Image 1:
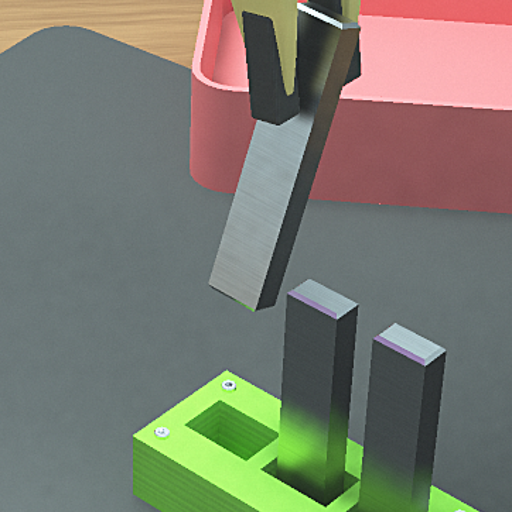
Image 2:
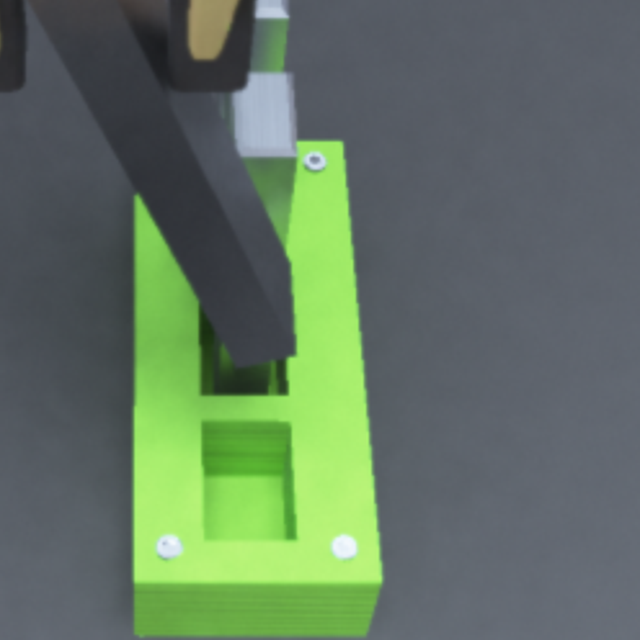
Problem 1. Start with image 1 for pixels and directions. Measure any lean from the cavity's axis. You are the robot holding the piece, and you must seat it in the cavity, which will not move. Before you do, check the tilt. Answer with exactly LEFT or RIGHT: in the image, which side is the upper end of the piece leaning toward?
RIGHT
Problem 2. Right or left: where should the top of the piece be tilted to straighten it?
left
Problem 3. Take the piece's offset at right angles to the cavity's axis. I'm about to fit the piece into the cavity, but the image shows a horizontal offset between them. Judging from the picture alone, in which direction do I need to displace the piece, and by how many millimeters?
Left, 0.6 mm.
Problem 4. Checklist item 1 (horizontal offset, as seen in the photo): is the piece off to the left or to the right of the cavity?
Right
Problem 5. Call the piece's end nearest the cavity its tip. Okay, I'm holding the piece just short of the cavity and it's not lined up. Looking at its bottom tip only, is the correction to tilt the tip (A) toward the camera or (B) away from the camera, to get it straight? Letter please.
B
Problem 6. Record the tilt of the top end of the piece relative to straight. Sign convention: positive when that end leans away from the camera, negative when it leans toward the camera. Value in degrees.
15°
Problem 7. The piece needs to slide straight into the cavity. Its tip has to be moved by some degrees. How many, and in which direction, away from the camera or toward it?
15 degrees, away from the camera.
